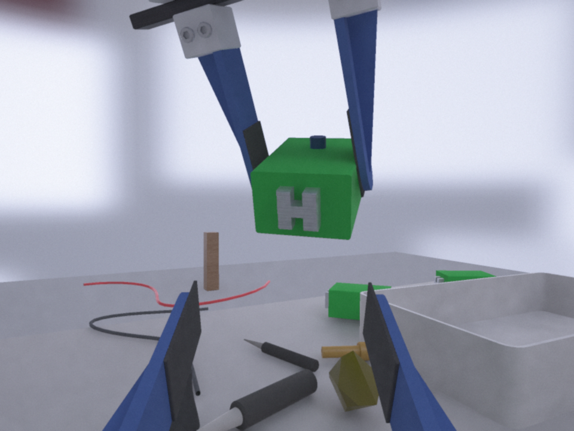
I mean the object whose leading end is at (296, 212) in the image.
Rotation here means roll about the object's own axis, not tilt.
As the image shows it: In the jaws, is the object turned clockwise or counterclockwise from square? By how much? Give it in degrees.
clockwise, 10°

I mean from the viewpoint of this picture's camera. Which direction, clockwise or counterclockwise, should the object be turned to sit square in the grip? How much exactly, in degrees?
counterclockwise, 10°

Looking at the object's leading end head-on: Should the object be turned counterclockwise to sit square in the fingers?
yes

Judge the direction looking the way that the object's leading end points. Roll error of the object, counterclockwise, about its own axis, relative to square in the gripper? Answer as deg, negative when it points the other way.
10
